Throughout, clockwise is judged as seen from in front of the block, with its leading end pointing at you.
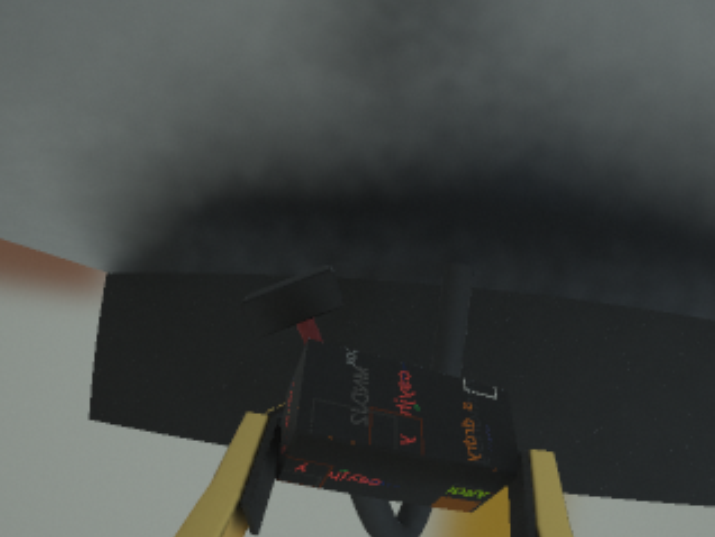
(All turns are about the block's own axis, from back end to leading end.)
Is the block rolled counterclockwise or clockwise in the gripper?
counterclockwise
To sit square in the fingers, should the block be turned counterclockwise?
no
